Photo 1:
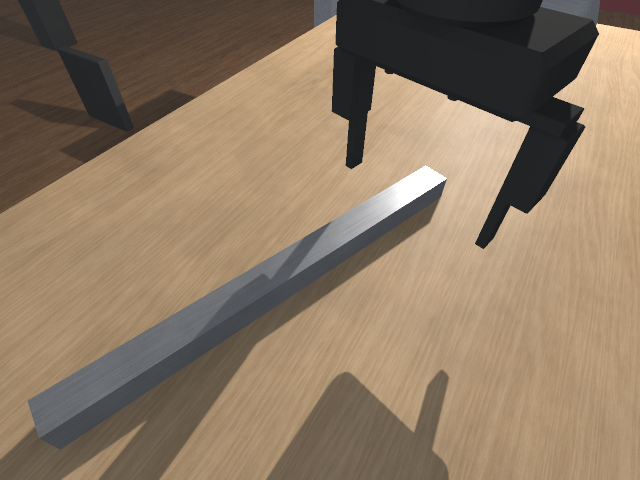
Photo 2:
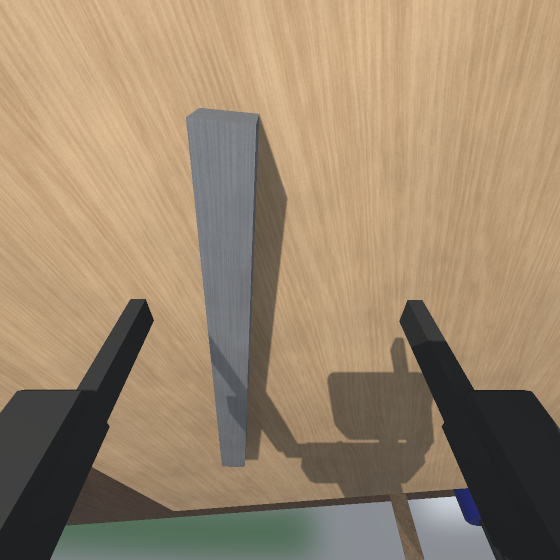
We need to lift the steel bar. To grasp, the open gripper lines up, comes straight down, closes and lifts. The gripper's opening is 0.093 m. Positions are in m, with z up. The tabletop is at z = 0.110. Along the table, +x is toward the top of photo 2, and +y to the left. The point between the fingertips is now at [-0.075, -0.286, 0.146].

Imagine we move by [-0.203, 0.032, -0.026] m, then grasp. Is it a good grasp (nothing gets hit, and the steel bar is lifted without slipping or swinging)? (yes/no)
no

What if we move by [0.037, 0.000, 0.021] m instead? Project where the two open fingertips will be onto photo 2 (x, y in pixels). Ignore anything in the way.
[73, 256] and [475, 258]

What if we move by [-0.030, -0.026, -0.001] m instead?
[230, 355] and [442, 355]
